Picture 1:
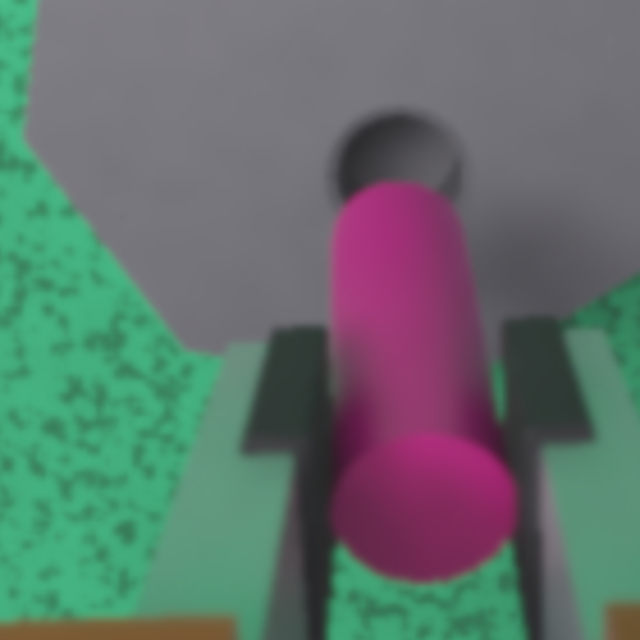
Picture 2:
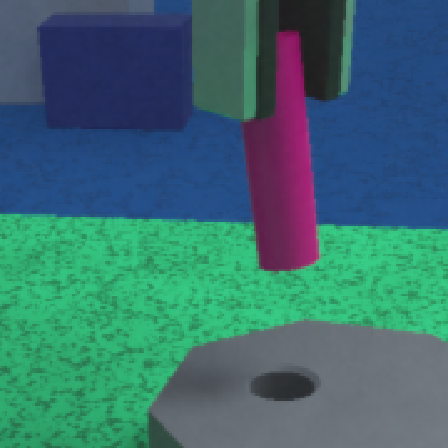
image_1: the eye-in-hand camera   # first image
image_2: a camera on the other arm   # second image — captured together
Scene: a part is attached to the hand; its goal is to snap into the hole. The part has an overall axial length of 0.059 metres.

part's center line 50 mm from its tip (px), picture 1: [419, 456]

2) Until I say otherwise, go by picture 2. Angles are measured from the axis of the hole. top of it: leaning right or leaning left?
left

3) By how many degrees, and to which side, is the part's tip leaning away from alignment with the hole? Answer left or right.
9 degrees, right
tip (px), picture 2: [288, 261]
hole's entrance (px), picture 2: [282, 382]
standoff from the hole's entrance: 39.3 mm
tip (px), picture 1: [398, 242]
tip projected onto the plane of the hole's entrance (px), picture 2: [283, 382]
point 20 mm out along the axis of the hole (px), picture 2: [284, 322]
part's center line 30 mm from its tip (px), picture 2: [277, 154]
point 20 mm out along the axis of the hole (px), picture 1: [399, 210]

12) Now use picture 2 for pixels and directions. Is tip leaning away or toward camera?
toward

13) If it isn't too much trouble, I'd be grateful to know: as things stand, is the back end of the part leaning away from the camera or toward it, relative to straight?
Away
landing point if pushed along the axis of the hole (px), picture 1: [399, 176]
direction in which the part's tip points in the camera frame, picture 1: [-0.02, -0.46, 0.89]
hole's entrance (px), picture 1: [399, 179]
